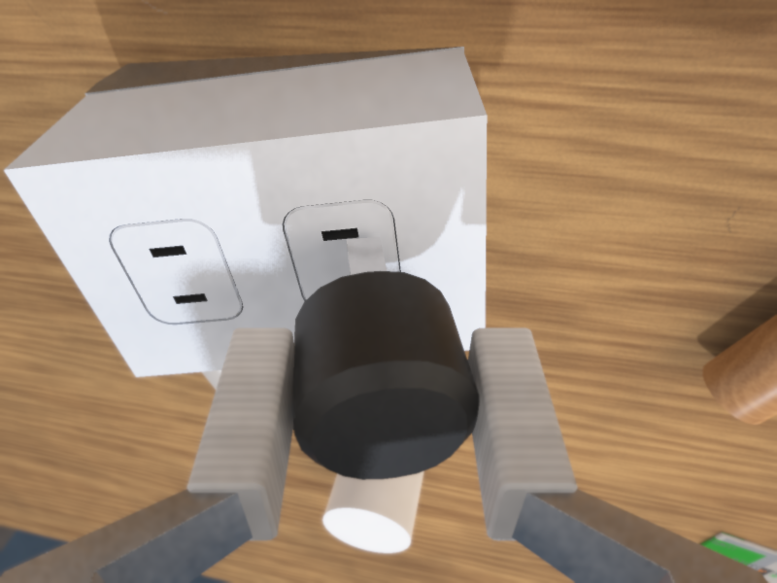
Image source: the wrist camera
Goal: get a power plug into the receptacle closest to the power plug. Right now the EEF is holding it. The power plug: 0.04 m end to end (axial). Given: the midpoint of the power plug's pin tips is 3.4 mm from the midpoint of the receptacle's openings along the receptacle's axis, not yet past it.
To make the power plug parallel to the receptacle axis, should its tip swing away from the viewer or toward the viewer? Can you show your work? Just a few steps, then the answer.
Tip at (363, 267)
30 mm back along its center line: (382, 384)
If it were straight, that would be at (358, 387)
The difference has a component of 3.8 px toward the viewer
At about 4.19 px/mm, that's 3.8 / 4.19 = 0.9 mm
Its tail end leans asin(0.9 / 30) = 2° that way, so its tip points away from the viewer
Answer: Toward
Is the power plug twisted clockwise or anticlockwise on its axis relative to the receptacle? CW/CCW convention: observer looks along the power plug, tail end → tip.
Clockwise
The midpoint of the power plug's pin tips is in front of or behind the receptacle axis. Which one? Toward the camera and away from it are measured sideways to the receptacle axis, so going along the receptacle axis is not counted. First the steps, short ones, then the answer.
Tip at (363, 267), receptacle at (345, 260)
Gap along the axis ≈ 3.4 mm
Pushed straight in, it lands at (364, 256)
Its miss has a component of 4.8 px toward the viewer
Scale that way ≈ 3.95 px/mm
Offset = 4.8 / 3.95 = 1.2 mm
Answer: In front
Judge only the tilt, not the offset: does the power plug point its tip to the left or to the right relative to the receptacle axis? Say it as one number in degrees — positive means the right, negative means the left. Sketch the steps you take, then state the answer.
Tip at (363, 267)
30 mm back along its center line: (382, 384)
If it were straight, that would be at (358, 387)
The difference has a component of 23.0 px to the right
At about 6.5 px/mm, that's 23.0 / 6.5 = 3.5 mm
Its tail end leans asin(3.5 / 30) = 7° that way, so its tip points to the left
Answer: -7
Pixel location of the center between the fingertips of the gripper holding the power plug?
(382, 357)
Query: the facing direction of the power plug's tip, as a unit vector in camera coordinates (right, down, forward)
[-0.12, -0.63, 0.77]
